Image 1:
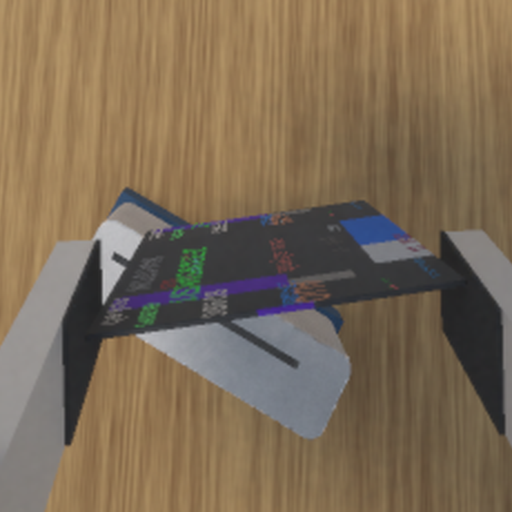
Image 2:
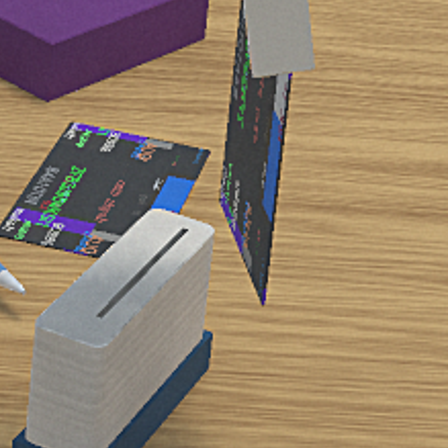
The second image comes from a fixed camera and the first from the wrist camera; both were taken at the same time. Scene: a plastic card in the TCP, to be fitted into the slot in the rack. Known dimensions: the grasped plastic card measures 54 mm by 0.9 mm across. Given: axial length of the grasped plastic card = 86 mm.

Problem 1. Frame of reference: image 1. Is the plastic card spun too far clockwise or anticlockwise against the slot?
anticlockwise
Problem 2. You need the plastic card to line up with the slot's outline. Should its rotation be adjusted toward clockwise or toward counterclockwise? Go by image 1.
It should be adjusted toward clockwise.
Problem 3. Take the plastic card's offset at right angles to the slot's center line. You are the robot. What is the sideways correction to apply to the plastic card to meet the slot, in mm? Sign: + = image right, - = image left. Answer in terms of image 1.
-13.1 mm
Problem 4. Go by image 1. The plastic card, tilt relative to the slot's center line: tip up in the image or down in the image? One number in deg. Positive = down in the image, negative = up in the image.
0
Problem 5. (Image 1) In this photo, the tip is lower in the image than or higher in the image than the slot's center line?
Higher
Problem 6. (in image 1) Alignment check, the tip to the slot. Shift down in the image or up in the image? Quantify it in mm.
Down, 25.0 mm
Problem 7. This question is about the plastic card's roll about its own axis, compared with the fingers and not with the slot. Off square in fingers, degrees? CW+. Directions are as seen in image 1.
-6°
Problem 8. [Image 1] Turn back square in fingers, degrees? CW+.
+6°
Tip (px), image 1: (256, 217)
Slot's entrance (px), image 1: (204, 309)
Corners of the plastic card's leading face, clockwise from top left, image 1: (152, 230), (358, 200), (358, 204), (153, 234)
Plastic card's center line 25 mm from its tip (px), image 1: (260, 234)
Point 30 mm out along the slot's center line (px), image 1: (200, 344)
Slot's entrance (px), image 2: (143, 271)
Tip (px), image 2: (240, 251)
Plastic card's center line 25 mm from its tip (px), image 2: (250, 171)
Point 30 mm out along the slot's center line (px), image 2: (153, 177)
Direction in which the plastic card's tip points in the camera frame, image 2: [-0.10, 0.95, 0.30]
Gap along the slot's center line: 15.8 mm
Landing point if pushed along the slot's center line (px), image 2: (234, 300)
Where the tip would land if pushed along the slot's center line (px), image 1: (253, 208)
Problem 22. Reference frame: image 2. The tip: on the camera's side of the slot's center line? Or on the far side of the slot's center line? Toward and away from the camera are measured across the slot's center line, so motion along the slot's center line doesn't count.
Camera's side
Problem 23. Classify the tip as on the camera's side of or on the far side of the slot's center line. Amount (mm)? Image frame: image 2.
Camera's side, 10.0 mm
